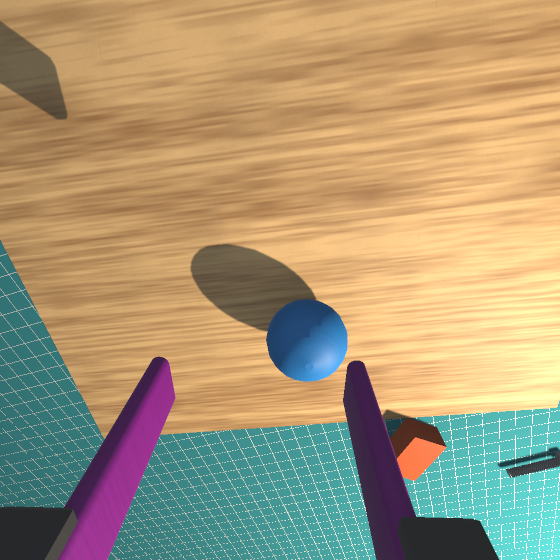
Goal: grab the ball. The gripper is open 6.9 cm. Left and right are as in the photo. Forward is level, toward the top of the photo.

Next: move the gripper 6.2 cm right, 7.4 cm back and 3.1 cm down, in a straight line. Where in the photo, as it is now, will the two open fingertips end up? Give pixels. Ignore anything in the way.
[313, 438] and [430, 441]

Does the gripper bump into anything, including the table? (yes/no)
no
